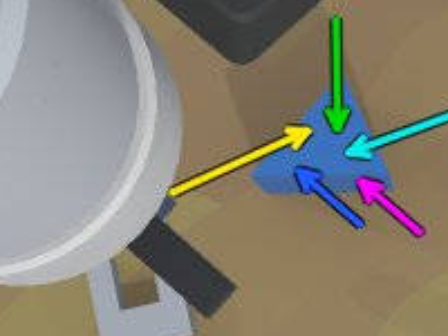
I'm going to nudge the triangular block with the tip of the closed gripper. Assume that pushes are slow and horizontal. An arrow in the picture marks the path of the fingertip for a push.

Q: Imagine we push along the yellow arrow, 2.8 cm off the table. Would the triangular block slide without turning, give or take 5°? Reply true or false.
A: true
